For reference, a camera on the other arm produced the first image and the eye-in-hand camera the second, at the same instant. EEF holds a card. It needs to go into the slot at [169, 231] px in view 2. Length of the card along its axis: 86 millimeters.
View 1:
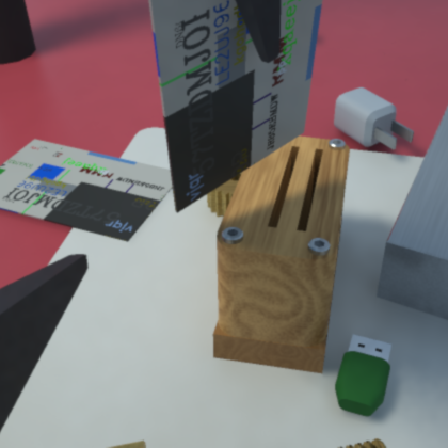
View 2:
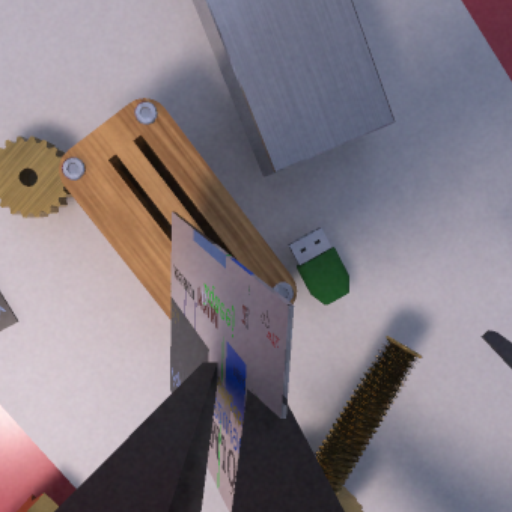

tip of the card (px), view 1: x=243, y=170
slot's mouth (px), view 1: x=285, y=182
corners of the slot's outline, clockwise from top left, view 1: x=292, y=146, x=299, y=146, x=276, y=227, x=267, y=226
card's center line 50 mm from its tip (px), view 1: x=246, y=48
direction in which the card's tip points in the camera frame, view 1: [-0.08, 0.60, 0.79]
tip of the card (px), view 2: x=172, y=304
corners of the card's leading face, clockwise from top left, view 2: x=171, y=216, x=174, y=216, x=173, y=385, x=170, y=385
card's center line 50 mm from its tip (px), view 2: x=220, y=374
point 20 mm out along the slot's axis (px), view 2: x=164, y=230
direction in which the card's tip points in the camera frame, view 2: [-0.33, -0.30, 0.90]
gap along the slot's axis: 13.9 mm
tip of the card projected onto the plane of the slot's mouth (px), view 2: x=175, y=300
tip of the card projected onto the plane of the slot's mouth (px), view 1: x=243, y=205
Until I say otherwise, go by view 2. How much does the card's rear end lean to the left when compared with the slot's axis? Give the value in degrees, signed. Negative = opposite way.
-15
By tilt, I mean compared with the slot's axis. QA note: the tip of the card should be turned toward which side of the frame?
Right
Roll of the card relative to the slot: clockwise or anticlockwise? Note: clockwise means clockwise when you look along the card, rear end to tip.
clockwise
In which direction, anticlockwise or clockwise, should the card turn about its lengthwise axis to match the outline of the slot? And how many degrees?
anticlockwise, 38°
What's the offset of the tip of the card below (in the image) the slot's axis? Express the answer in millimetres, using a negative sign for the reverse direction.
21.1
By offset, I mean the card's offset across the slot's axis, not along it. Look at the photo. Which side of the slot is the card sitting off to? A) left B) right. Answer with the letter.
B
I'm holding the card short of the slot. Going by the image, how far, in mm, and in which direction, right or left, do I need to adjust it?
1.4 mm, left
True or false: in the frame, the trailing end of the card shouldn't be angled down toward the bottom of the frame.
True
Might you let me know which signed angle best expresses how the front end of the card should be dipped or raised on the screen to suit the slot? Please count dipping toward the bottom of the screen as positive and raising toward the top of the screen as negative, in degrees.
+12°
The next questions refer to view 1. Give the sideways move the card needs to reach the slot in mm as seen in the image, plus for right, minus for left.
+14.5 mm
